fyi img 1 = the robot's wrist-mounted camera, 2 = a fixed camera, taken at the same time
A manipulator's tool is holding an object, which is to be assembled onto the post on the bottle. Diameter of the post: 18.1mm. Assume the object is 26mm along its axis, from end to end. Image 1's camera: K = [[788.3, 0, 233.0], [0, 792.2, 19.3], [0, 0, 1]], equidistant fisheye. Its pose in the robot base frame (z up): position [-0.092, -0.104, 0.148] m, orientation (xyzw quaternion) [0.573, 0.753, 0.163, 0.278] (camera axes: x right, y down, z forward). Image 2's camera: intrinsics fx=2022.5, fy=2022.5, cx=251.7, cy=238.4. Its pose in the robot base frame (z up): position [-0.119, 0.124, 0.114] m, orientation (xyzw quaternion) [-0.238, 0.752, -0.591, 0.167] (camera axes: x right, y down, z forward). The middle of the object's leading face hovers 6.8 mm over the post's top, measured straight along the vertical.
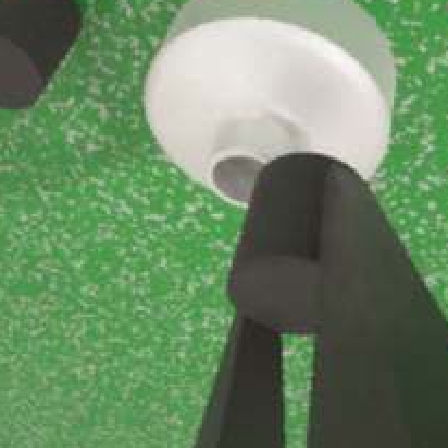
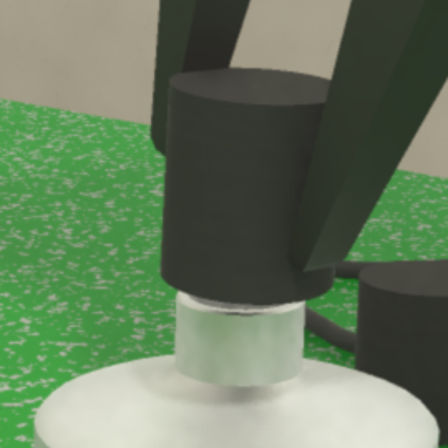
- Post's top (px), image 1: (245, 180)
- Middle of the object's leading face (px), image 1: (311, 194)
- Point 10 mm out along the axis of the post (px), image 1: (234, 216)
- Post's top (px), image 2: (240, 295)
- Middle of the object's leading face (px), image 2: (246, 278)
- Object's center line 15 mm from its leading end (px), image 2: (253, 167)
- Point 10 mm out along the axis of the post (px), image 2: (242, 225)
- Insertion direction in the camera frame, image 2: [-0.03, 0.97, 0.24]
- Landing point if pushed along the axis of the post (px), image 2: (245, 328)
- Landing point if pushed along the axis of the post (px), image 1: (317, 169)
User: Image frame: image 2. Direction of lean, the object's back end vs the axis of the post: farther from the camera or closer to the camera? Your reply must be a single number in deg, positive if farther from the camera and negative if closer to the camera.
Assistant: -2
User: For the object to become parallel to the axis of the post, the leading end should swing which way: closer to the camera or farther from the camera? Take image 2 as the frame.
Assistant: Closer
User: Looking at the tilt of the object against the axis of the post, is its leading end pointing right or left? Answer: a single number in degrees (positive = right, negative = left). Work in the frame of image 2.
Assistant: -2
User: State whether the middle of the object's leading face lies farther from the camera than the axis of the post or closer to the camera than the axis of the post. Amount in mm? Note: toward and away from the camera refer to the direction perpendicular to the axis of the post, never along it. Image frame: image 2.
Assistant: 16.2 mm closer
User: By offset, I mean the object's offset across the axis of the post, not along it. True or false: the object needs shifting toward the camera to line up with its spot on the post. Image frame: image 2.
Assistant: False
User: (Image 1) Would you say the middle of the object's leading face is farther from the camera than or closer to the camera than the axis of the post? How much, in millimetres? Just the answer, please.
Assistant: 8.9 mm closer
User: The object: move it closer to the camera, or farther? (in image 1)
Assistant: Farther
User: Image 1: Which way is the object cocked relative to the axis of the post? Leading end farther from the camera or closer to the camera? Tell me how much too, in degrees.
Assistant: 2° farther
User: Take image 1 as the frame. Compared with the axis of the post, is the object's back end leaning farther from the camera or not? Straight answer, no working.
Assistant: No
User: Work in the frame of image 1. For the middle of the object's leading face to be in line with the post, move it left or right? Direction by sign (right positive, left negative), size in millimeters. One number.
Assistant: -13.6
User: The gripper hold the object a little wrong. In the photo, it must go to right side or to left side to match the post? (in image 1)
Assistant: Left side
